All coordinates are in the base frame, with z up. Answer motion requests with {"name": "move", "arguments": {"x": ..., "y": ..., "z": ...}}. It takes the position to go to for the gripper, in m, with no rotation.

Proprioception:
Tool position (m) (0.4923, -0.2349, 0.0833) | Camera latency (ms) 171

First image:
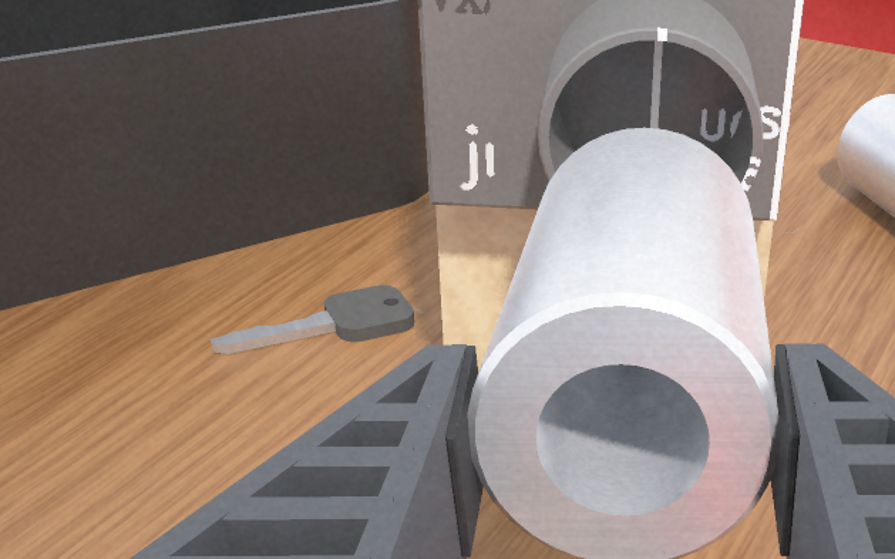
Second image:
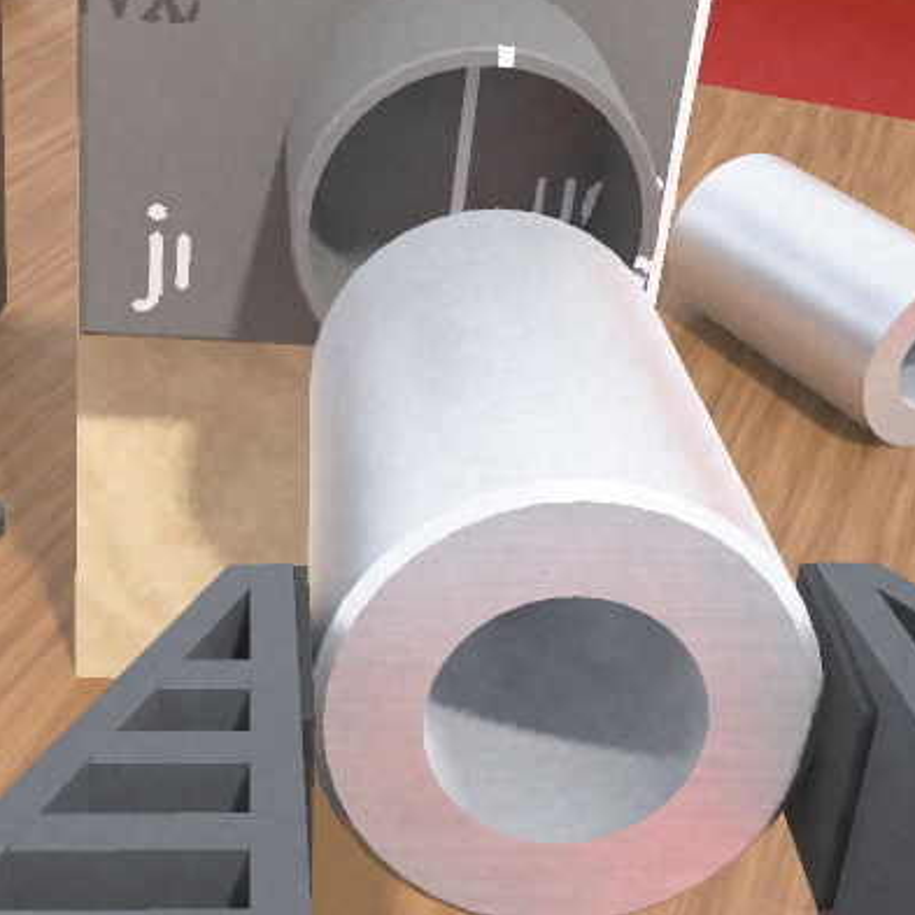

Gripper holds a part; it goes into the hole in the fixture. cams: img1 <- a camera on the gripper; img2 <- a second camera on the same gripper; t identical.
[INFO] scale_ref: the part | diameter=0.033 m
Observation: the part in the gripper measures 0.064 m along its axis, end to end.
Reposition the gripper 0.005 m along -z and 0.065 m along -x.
{"name": "move", "arguments": {"x": 0.4273, "y": -0.2349, "z": 0.0783}}
